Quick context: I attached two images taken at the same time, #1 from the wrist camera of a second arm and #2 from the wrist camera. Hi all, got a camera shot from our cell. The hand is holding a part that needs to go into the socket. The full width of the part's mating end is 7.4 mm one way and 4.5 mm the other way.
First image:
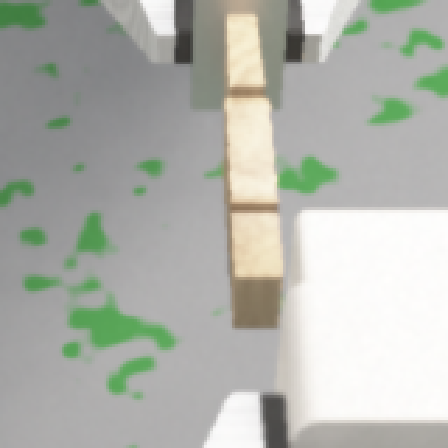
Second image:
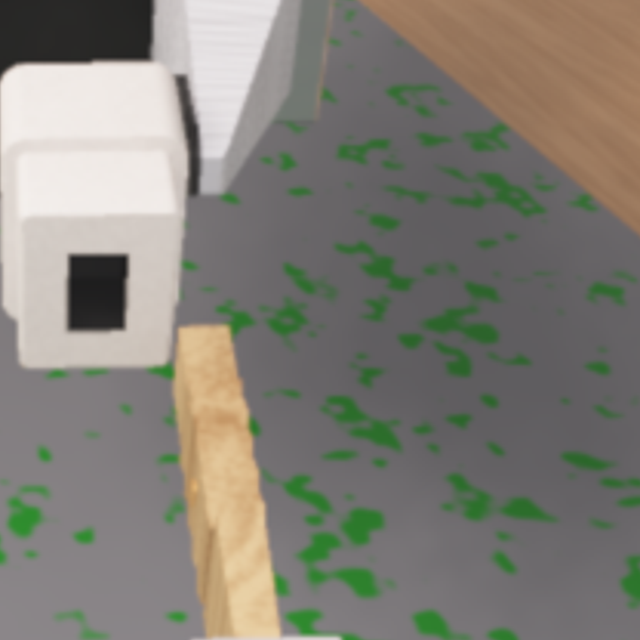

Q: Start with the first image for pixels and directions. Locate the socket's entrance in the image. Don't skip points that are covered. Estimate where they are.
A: (367, 274)

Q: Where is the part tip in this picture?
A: (257, 303)

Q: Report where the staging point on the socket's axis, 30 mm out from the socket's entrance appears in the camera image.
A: (340, 66)

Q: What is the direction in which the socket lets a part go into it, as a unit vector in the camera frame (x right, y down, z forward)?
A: [0.00, 0.75, -0.66]

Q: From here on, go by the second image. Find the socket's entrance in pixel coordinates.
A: (97, 293)

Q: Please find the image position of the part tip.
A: (200, 356)

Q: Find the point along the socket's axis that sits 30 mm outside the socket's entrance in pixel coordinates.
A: (115, 517)

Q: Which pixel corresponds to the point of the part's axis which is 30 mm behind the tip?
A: (237, 599)

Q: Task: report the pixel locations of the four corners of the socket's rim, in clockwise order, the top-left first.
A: (67, 254), (129, 253), (125, 331), (66, 332)

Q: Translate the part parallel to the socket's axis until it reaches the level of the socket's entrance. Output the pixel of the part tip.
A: (198, 345)

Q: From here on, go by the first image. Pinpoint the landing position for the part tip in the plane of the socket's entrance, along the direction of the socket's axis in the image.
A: (258, 317)

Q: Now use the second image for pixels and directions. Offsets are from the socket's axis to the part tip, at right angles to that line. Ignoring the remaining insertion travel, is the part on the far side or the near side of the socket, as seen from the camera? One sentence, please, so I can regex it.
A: It is on the far side.

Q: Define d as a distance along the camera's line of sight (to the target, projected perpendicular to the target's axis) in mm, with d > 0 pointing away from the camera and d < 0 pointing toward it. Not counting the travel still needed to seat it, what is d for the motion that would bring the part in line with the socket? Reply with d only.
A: -7.3

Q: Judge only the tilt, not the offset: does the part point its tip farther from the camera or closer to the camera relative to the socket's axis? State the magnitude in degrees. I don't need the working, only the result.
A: closer, 3.2 degrees

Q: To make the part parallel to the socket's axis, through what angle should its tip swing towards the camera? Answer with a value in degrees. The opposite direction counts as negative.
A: -3.2

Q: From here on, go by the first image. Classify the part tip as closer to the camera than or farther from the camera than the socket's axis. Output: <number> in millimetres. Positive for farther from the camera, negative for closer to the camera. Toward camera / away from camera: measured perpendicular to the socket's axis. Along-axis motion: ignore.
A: 4.6

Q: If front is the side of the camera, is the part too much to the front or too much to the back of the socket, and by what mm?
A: Too much to the back, 4.6 mm.
